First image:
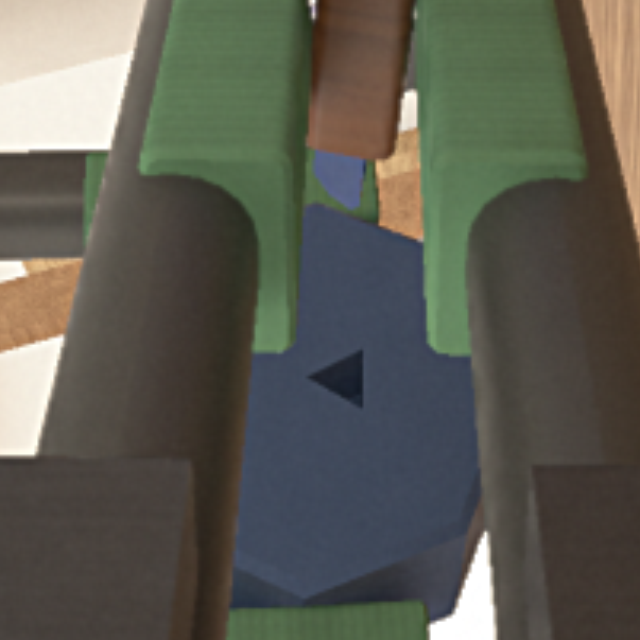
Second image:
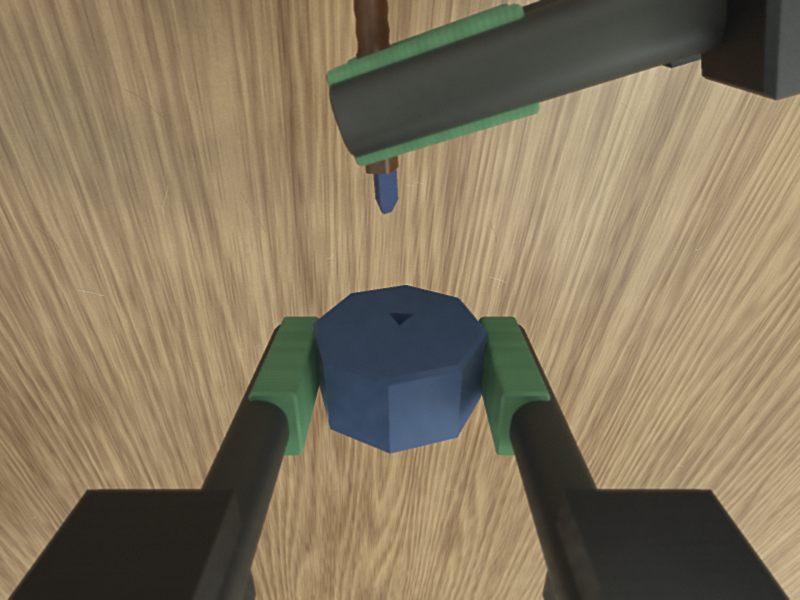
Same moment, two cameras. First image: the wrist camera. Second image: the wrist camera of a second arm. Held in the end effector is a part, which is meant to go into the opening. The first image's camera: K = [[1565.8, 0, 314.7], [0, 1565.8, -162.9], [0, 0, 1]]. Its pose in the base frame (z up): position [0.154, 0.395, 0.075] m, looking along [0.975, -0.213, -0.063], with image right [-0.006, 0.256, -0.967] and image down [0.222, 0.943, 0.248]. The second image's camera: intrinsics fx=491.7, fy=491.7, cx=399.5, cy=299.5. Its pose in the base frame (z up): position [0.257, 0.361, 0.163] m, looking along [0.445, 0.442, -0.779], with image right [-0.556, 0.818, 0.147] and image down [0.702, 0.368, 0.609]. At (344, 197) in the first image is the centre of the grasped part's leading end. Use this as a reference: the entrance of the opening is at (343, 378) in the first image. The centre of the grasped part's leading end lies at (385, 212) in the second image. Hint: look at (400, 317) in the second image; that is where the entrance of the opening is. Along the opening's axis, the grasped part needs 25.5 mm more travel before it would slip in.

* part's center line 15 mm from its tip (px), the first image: (357, 80)
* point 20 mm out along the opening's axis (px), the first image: (346, 263)
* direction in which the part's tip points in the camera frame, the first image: [-0.05, 0.77, 0.64]
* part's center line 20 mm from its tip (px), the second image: (378, 109)
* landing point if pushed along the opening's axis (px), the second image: (387, 317)
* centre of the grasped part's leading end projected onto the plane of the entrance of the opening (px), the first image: (342, 348)
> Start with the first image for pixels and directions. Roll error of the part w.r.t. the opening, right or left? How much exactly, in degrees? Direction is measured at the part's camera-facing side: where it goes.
9° left
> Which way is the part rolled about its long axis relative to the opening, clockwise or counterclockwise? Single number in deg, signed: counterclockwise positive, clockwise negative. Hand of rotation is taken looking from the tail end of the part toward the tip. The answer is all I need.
-9
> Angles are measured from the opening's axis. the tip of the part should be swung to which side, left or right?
right
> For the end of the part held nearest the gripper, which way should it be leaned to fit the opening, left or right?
left
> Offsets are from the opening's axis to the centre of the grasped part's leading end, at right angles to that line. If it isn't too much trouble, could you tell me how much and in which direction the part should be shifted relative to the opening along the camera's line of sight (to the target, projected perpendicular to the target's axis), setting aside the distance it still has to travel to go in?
3 mm toward the camera
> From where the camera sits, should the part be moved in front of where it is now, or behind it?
in front
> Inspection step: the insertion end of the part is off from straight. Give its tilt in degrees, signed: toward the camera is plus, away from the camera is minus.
3°
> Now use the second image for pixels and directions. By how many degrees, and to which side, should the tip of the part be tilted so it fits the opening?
3° to the left
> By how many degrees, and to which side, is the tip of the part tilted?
3° to the right
